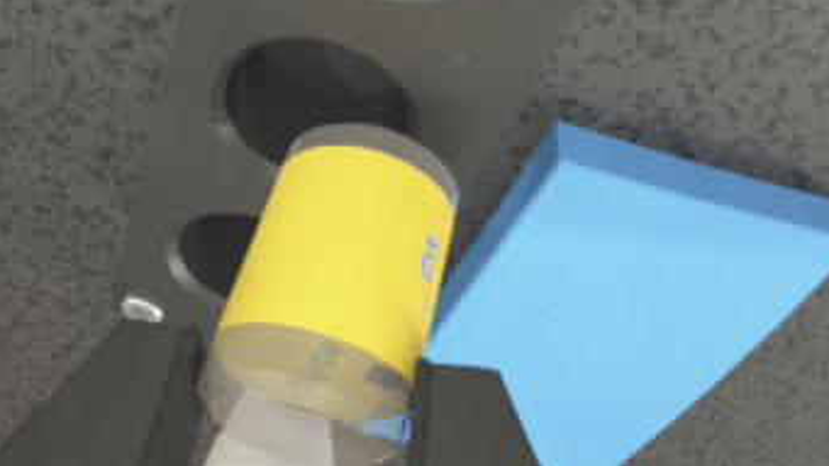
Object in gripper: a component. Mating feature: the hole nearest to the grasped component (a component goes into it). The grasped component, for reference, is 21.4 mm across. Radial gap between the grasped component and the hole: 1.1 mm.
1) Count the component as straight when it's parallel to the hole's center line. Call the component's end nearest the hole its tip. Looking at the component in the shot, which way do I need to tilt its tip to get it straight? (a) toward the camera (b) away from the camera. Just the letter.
b

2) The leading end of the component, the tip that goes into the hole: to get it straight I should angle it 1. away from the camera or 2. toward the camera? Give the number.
1

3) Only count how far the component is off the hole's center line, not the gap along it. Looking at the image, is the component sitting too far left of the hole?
No

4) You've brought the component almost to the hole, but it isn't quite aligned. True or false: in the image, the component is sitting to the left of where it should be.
False

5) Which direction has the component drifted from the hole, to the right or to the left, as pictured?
It has drifted to the right.

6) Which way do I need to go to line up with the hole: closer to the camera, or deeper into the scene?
Closer to the camera.

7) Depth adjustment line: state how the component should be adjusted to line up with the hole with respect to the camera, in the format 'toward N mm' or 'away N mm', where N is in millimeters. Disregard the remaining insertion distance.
toward 2 mm

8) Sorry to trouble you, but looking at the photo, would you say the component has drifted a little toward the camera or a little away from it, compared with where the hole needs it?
away

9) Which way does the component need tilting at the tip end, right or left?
Left

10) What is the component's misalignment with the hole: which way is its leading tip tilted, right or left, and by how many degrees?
Right, 6 degrees
